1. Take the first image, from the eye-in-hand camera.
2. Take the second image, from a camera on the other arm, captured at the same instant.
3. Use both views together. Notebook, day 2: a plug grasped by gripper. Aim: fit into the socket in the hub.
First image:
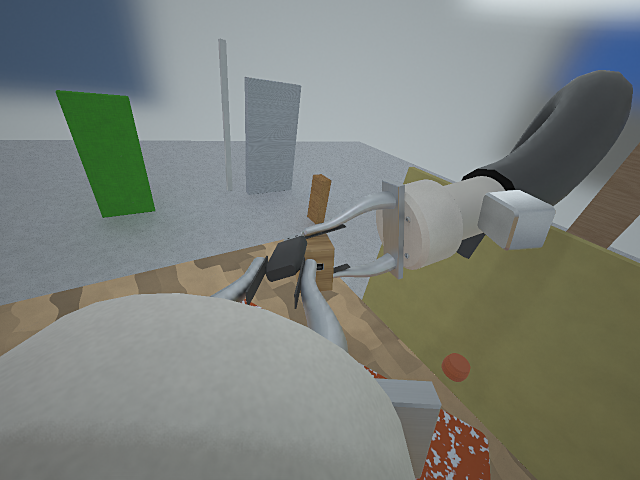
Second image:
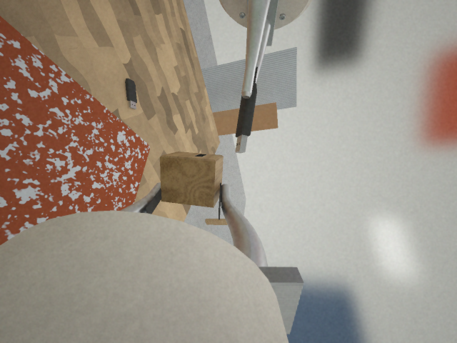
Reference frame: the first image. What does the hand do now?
Swing the plug's back end 12° right and 7° farther from the camera, pivoting on its tip. Roll it 21° clockwise, as seen from its back end. Shift the plug 7.2 mm right and 28.0 mm farther from the camera. Then slide it straight in.
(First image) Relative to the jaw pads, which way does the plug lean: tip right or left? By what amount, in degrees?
0°
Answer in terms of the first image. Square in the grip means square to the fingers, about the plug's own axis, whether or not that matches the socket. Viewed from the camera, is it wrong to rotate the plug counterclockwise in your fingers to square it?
Yes
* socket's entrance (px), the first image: [315, 267]
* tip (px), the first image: [294, 237]
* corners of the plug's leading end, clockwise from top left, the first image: [285, 236], [302, 231], [304, 237], [287, 243]
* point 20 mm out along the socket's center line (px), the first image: [320, 283]
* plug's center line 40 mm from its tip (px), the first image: [284, 265]
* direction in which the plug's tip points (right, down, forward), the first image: [0.04, -0.36, 0.93]
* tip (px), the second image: [239, 152]
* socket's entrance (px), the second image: [200, 155]
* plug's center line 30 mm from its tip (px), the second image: [246, 112]
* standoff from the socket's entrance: 2.5 mm
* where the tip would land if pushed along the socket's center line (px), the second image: [239, 155]
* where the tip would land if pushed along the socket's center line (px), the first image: [294, 235]
